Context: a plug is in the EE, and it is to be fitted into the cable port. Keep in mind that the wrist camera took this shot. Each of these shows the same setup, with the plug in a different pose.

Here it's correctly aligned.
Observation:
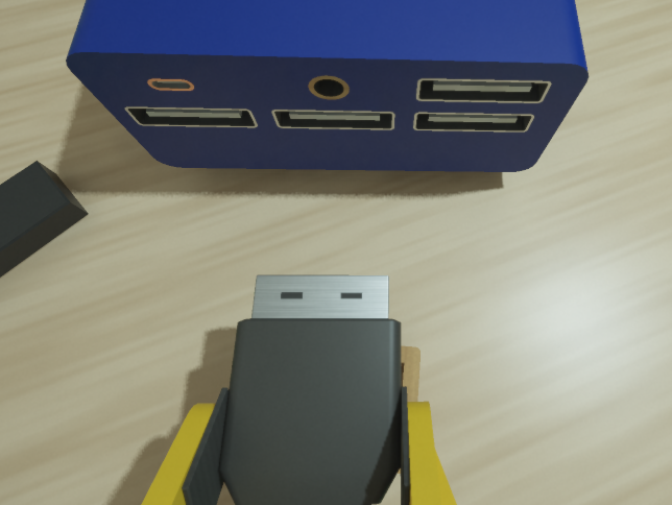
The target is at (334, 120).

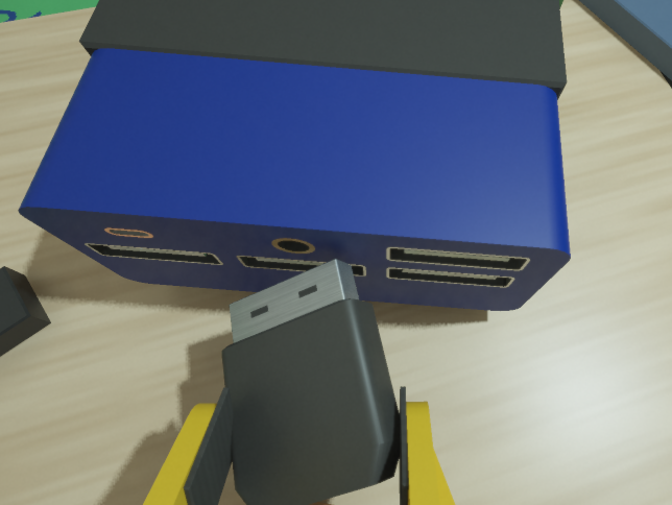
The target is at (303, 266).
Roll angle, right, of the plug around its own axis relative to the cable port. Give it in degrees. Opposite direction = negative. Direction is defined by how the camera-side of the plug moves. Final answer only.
-26
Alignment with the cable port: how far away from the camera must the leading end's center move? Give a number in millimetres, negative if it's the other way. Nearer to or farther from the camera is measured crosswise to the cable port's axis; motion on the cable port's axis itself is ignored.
+6

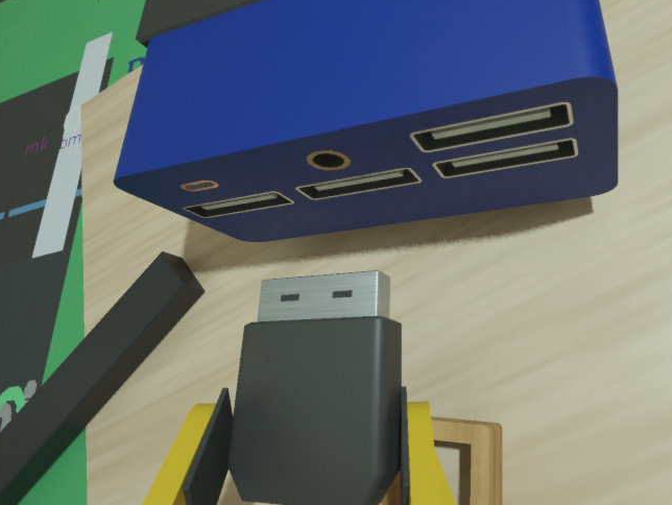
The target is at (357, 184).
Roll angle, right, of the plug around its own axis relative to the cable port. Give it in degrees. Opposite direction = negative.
+1

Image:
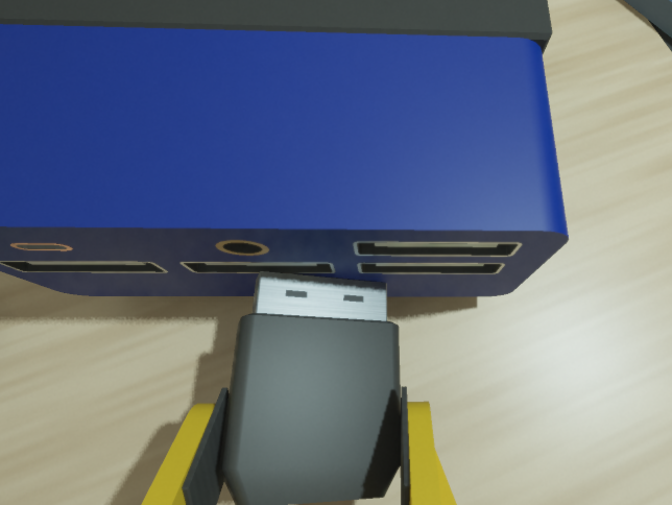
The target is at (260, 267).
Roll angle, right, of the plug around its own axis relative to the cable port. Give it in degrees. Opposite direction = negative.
+20
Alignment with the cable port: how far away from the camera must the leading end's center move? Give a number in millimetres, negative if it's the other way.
-7

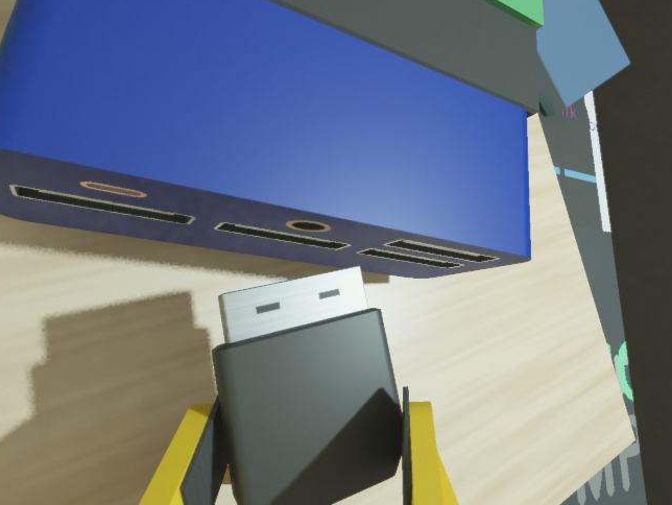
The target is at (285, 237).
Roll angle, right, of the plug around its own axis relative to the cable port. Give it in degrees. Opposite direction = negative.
-7
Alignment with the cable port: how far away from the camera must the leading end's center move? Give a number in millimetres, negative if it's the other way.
+9

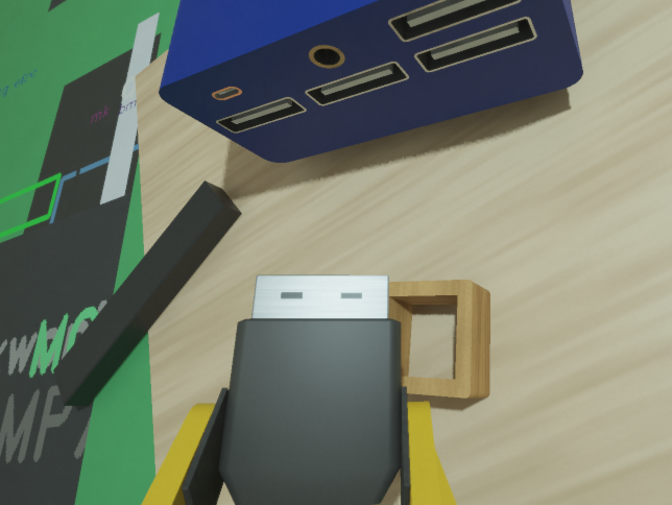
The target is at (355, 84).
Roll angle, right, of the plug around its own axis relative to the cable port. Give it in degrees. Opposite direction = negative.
+30
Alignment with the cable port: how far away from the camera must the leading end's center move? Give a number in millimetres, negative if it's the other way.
+8

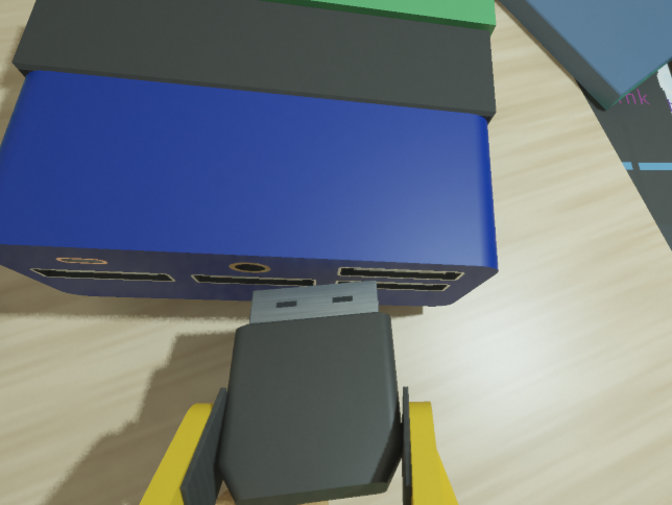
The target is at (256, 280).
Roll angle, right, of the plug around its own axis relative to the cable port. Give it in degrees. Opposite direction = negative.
-8
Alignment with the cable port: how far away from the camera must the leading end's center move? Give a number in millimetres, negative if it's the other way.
+12
